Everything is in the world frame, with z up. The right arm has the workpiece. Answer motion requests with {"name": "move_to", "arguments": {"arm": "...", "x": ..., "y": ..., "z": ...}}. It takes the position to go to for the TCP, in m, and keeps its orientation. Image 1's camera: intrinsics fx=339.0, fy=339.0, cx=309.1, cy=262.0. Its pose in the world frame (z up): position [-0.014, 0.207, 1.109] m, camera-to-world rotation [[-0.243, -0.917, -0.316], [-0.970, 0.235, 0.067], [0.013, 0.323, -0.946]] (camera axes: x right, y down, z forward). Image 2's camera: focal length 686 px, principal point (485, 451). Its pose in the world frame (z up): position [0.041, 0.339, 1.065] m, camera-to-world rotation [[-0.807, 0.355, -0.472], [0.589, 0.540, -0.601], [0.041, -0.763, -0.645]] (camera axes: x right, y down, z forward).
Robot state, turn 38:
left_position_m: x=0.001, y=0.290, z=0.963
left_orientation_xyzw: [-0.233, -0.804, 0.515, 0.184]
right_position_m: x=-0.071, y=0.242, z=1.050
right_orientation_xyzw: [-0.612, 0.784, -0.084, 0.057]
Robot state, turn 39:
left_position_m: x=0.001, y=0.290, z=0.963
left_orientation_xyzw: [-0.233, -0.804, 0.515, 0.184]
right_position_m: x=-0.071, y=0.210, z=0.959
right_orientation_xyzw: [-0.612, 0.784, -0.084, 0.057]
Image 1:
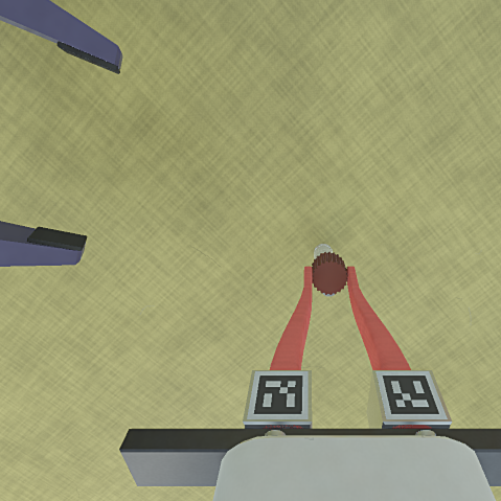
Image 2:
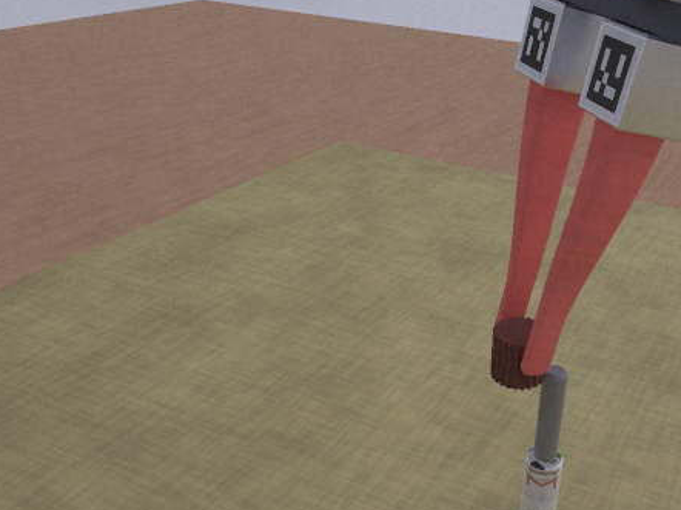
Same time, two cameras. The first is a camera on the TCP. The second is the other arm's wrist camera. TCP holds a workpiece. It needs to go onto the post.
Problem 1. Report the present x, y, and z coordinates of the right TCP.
x=-0.071, y=0.210, z=0.959
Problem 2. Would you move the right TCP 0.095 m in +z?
{"name": "move_to", "arguments": {"arm": "right", "x": -0.071, "y": 0.210, "z": 1.054}}
